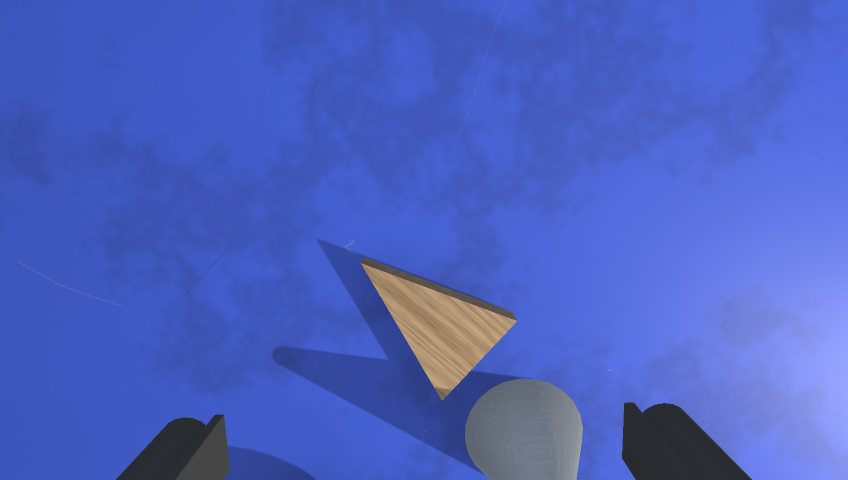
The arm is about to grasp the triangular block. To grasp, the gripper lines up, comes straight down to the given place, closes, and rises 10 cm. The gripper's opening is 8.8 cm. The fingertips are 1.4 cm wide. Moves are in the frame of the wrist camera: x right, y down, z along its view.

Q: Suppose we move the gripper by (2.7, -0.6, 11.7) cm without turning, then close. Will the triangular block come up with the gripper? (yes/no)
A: yes

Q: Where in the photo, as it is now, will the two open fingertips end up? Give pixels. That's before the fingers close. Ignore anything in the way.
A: (385, 326) and (580, 320)

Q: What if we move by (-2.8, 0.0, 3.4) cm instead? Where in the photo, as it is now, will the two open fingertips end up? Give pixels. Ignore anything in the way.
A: (175, 395) and (478, 386)

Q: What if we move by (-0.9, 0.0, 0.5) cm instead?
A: (195, 434) and (574, 422)

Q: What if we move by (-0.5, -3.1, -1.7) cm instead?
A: (167, 315) and (628, 301)
